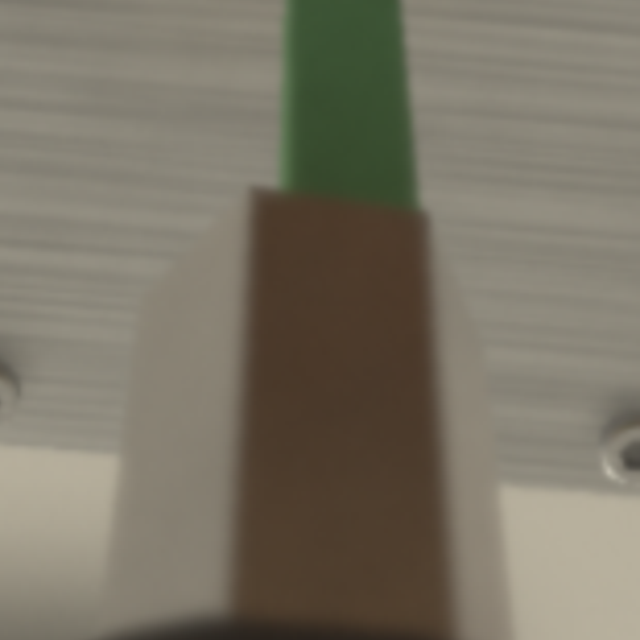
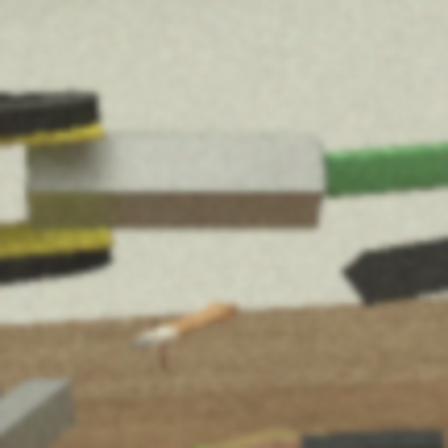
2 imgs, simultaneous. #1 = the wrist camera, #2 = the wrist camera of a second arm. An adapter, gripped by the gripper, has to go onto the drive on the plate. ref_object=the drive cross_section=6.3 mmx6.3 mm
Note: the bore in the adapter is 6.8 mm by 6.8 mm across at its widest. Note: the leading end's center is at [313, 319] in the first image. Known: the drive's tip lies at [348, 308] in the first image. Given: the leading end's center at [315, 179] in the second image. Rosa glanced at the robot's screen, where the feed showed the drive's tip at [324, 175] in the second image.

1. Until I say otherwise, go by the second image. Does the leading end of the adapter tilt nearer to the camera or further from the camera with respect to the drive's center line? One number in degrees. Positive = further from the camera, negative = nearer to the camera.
0
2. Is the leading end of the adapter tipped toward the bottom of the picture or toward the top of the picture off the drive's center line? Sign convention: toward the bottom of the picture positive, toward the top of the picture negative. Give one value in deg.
5
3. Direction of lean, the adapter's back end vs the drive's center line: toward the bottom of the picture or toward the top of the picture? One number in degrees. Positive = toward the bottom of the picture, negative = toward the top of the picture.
-5
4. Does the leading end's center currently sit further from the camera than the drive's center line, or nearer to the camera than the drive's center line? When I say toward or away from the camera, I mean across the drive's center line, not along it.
Nearer
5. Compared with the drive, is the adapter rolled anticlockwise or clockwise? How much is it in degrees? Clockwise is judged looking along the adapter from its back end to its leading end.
4 deg clockwise
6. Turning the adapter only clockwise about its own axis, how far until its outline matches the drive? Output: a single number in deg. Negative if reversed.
-4
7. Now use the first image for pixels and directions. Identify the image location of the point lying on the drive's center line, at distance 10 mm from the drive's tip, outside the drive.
[351, 436]
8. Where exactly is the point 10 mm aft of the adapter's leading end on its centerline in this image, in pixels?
[311, 467]
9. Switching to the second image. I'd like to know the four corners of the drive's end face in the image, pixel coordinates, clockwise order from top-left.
[319, 151], [327, 156], [329, 199], [320, 193]
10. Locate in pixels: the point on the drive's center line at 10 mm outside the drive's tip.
[258, 181]
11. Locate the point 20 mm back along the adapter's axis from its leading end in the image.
[183, 179]
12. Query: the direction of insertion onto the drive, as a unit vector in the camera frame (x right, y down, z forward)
[0.99, -0.10, 0.10]
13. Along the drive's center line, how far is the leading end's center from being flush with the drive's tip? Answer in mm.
1.6 mm
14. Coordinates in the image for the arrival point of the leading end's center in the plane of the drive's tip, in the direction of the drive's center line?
[326, 178]
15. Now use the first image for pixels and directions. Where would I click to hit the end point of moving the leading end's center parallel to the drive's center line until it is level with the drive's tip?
[313, 300]
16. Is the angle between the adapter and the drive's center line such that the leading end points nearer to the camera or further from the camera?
Nearer
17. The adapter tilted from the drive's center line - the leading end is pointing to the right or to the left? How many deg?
0 deg
